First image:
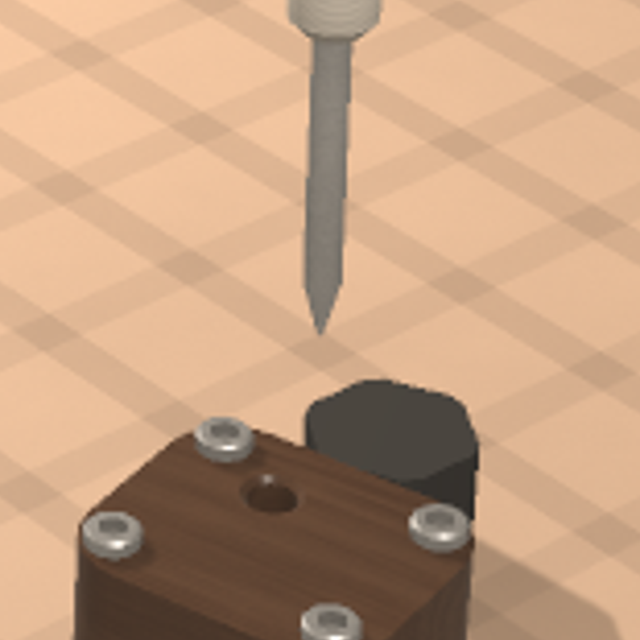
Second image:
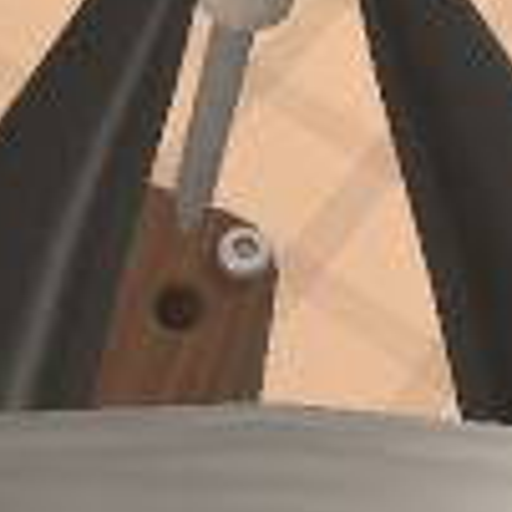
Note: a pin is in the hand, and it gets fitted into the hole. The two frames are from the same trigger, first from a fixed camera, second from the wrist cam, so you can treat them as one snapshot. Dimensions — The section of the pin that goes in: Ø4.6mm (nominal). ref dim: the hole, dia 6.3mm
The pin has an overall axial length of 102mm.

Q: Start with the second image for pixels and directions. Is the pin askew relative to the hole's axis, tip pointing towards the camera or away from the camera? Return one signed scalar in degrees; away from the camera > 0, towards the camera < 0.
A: -2
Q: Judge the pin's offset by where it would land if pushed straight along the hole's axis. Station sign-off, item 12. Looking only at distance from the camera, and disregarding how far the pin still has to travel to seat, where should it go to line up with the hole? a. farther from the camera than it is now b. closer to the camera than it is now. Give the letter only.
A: a
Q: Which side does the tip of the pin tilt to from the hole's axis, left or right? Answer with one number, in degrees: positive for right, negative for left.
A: -6
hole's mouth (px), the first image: [272, 494]
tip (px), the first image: [320, 334]
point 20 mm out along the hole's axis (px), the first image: [280, 353]
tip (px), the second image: [184, 230]
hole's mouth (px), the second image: [178, 305]
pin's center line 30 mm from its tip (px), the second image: [226, 58]
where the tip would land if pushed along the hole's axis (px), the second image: [176, 338]
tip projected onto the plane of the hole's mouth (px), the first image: [309, 500]
